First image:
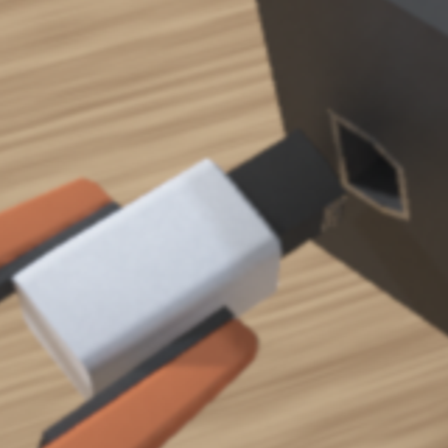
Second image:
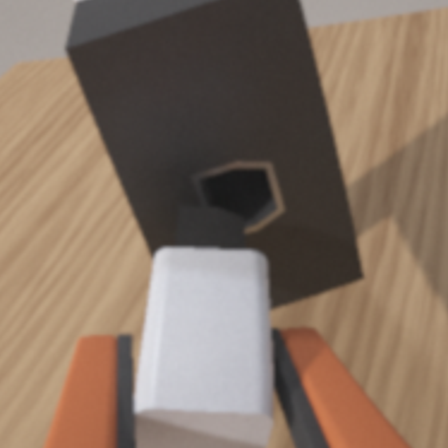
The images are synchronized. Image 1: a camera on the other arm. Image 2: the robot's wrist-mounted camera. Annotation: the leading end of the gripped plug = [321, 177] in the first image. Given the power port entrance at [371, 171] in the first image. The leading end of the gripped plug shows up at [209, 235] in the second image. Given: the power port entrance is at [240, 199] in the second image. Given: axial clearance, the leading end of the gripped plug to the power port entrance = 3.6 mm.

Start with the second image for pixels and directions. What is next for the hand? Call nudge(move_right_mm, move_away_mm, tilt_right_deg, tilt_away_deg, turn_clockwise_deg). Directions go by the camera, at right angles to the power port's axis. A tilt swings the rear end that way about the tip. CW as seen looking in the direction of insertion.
nudge(6.7, -3.7, 8, -1, -19)
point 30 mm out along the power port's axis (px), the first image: [212, 299]
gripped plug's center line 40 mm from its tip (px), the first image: [79, 329]
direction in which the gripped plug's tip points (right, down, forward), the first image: [0.72, -0.53, 0.44]
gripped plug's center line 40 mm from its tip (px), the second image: [200, 425]
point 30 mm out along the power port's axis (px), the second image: [271, 316]
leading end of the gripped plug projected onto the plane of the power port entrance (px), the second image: [207, 223]
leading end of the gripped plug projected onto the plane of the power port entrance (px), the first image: [339, 163]
